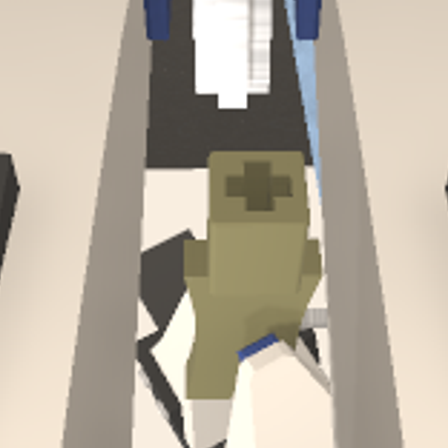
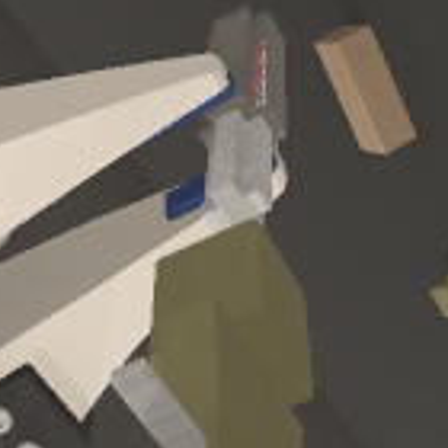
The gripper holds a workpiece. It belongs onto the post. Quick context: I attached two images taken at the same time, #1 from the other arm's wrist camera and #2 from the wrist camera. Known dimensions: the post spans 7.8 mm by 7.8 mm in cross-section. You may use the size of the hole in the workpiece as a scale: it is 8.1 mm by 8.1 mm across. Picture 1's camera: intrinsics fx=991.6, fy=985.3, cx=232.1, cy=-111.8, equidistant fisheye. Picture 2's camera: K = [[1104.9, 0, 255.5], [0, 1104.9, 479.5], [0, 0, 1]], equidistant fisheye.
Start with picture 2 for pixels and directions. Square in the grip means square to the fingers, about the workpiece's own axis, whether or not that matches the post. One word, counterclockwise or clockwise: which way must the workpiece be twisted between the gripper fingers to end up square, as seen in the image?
clockwise
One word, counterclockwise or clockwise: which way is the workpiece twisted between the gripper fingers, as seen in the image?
counterclockwise
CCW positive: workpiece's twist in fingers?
+26.7°
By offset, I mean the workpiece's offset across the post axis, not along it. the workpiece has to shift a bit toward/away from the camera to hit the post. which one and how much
away, 3.6 mm
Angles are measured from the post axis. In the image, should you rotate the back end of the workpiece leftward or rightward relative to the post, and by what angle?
Leftward, 2.4°
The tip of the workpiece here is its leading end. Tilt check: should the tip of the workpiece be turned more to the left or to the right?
right
